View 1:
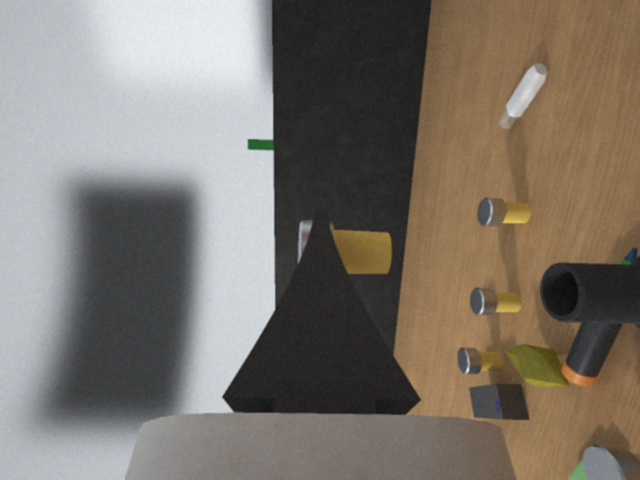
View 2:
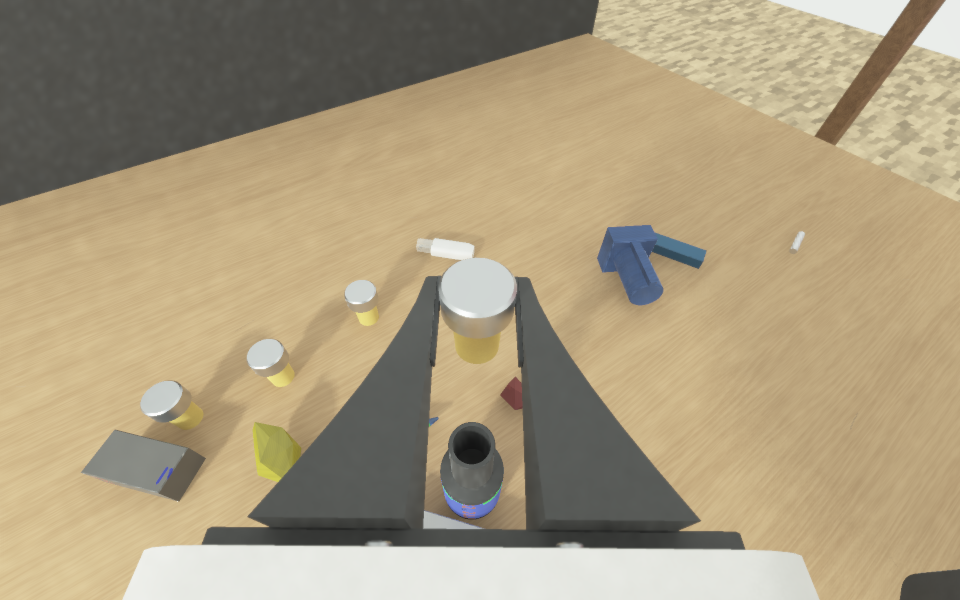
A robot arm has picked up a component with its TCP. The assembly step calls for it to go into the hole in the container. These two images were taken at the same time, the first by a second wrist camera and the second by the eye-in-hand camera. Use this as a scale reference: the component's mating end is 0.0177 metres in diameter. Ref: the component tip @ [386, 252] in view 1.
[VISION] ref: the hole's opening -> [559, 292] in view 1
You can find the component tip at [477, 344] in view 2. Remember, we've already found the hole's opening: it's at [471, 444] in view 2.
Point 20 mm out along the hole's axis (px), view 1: [508, 290]
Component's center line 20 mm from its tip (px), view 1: [338, 251]
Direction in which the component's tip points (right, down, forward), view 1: [1.00, 0.03, 0.02]
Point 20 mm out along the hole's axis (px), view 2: [471, 429]
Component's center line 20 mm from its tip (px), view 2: [477, 313]
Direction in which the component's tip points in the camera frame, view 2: [-0.01, 0.62, 0.79]
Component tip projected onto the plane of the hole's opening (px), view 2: [476, 413]
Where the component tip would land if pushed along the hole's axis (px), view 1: [546, 257]
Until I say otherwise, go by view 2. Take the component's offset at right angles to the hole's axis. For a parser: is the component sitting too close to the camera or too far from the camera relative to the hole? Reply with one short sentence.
It is too far from the camera.
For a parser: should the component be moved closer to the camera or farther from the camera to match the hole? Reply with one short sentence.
It should be moved closer to the camera.
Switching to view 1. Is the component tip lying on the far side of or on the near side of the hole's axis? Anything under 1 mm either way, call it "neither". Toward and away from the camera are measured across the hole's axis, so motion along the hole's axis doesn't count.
Far side
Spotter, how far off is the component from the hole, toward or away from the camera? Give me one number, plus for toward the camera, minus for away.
-7.3 mm
